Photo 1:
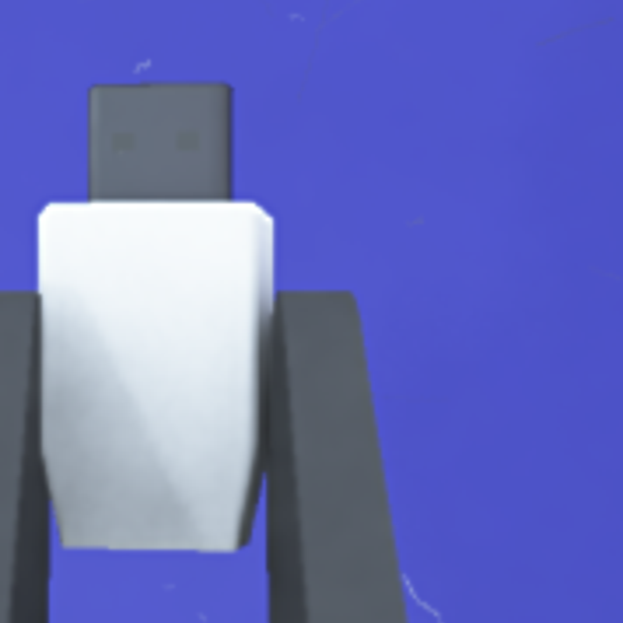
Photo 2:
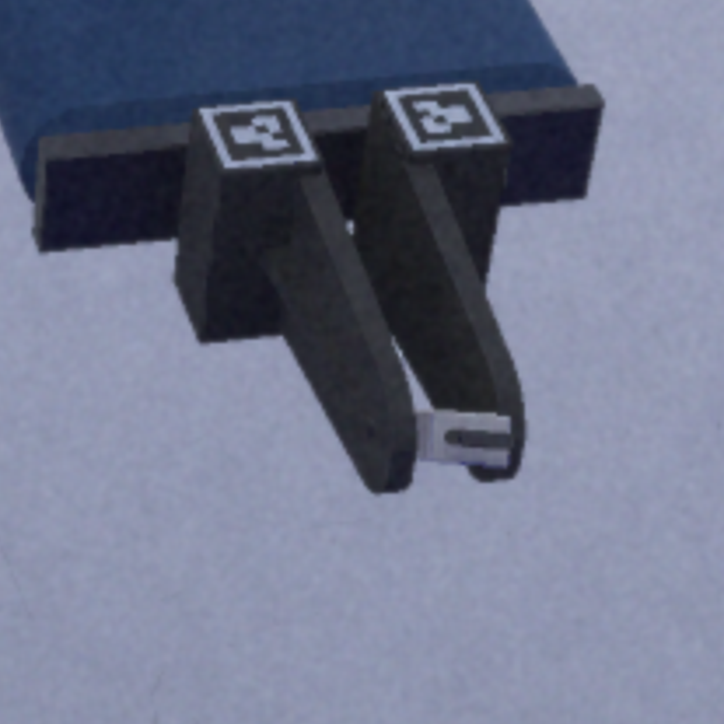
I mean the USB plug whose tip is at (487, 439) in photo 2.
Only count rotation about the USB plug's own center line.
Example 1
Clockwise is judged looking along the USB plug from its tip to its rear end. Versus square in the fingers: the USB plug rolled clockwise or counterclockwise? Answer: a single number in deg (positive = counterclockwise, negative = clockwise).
-11
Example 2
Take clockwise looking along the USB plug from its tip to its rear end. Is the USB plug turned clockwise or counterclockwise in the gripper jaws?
clockwise
